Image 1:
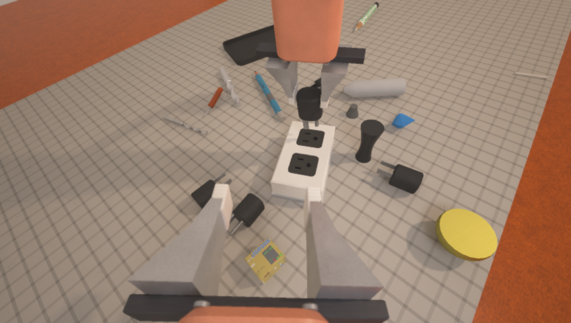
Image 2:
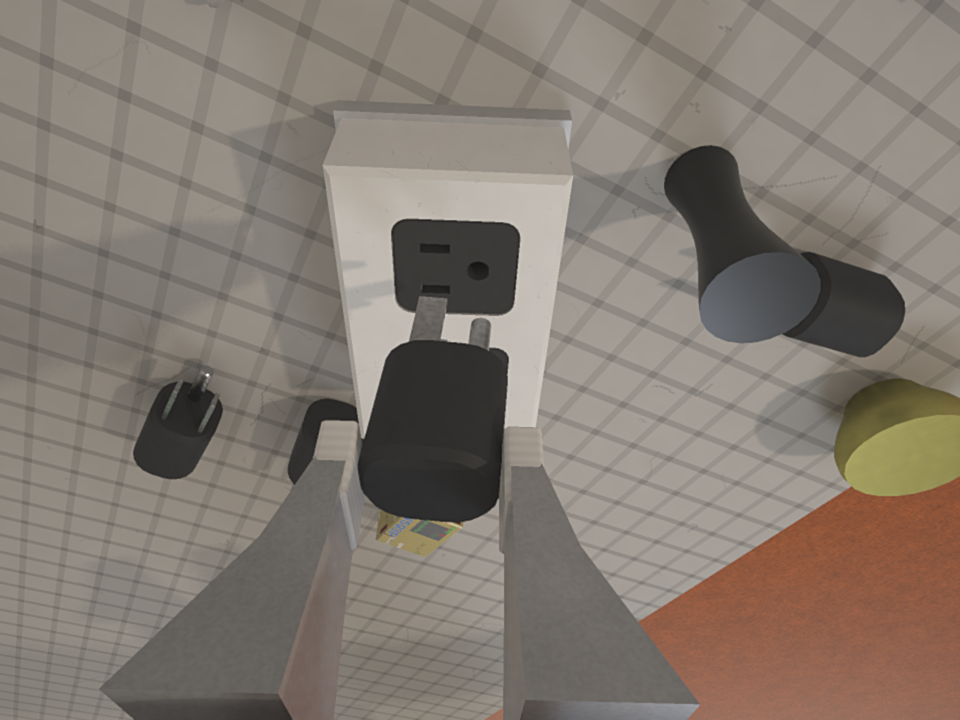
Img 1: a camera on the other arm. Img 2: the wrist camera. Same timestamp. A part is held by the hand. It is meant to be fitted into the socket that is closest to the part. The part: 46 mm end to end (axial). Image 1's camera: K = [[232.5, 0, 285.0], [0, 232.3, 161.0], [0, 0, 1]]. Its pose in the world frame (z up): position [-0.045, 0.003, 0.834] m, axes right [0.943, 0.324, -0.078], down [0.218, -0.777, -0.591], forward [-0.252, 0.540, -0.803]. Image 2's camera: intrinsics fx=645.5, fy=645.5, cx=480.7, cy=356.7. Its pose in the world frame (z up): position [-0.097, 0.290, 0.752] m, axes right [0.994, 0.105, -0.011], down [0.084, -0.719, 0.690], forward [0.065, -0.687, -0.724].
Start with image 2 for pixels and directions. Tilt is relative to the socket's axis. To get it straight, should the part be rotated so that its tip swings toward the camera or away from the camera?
Away from the camera
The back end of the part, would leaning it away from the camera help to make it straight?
No
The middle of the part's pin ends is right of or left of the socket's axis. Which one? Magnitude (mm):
right, 1.0 mm
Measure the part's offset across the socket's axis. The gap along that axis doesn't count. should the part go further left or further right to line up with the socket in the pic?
further left
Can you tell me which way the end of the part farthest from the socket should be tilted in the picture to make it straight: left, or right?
Right
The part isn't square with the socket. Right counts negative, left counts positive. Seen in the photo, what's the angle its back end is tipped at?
4°
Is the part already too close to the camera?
Yes
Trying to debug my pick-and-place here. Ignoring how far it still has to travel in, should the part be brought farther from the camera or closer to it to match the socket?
Farther
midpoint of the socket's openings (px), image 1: (310,137)
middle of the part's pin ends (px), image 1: (311,125)
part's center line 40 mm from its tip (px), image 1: (309,98)
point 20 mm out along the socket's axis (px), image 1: (310,126)
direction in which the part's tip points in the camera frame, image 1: [0.16, 0.58, 0.80]
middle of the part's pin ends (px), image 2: (456,321)
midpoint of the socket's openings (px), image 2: (455,270)
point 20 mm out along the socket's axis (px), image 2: (451,320)
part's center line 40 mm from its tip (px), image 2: (431,464)
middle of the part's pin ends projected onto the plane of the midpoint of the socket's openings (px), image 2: (459,267)
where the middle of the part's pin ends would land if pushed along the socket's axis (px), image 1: (311,137)
